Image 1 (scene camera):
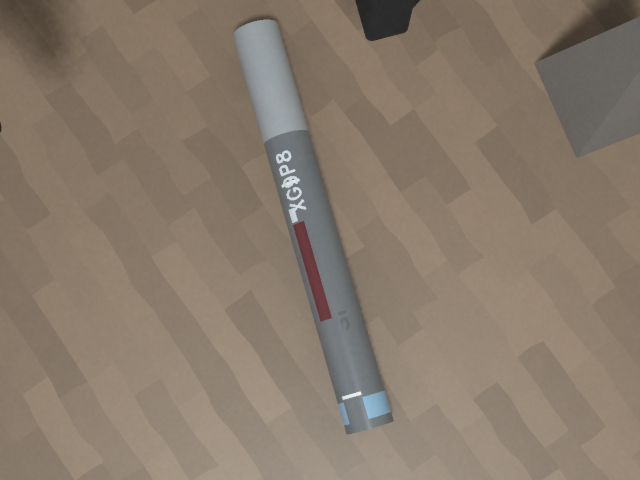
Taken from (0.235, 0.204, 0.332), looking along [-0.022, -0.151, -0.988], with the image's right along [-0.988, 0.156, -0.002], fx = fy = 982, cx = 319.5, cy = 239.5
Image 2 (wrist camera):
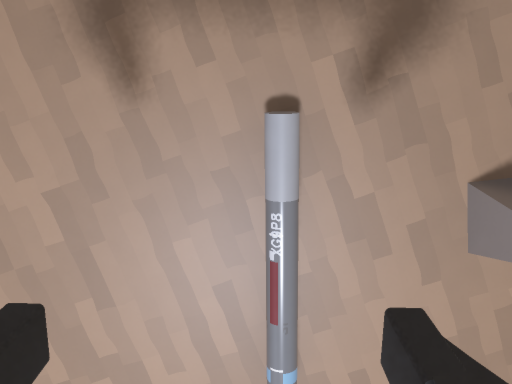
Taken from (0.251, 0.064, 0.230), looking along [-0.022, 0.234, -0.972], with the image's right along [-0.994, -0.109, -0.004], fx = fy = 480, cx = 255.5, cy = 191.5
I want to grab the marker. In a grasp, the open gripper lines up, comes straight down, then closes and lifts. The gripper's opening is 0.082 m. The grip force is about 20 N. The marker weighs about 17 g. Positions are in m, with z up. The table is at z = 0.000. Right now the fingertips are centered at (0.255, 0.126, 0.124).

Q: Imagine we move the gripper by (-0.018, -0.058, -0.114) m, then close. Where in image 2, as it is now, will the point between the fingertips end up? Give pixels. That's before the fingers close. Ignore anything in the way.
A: (289, 89)

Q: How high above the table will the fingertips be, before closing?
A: 0.010 m

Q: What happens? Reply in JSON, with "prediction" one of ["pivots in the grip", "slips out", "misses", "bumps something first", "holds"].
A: {"prediction": "misses"}

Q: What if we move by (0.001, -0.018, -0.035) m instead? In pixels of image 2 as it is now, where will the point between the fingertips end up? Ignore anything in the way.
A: (225, 222)

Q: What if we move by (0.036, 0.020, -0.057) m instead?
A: (127, 292)

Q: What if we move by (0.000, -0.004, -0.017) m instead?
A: (221, 290)

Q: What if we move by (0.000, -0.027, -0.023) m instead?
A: (230, 204)

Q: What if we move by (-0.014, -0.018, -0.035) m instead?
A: (276, 228)

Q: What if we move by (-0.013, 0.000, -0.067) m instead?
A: (263, 246)
